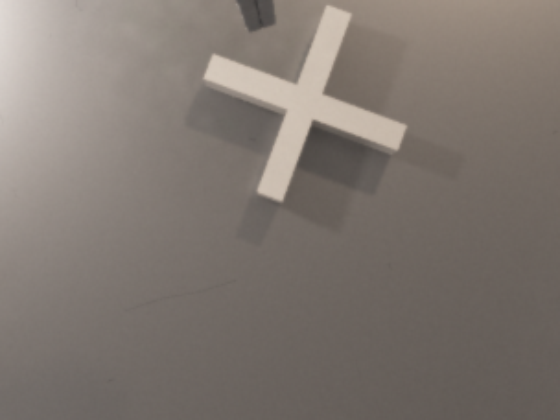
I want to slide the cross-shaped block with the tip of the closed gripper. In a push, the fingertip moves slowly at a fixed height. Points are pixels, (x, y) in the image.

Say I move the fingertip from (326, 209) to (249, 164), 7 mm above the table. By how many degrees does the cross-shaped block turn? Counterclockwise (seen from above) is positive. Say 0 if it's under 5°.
-38
